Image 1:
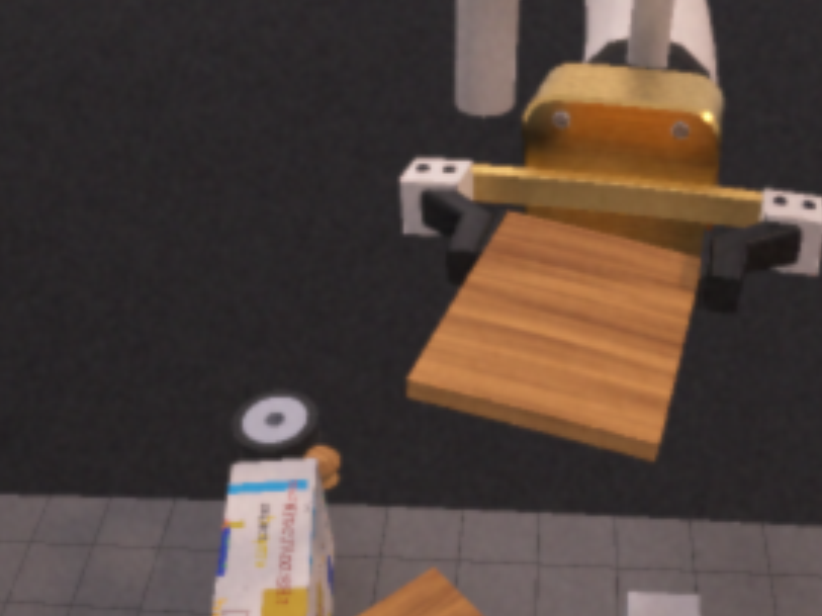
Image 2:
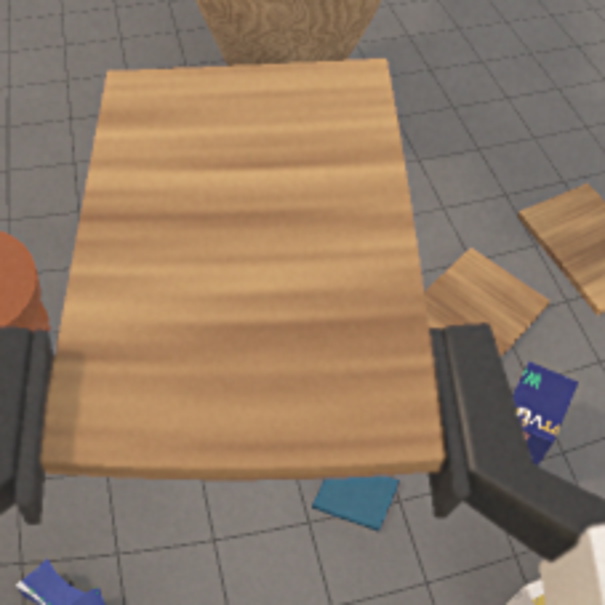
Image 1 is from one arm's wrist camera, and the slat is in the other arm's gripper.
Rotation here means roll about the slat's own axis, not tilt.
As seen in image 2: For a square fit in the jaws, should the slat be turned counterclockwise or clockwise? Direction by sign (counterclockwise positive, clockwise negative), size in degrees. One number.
-7
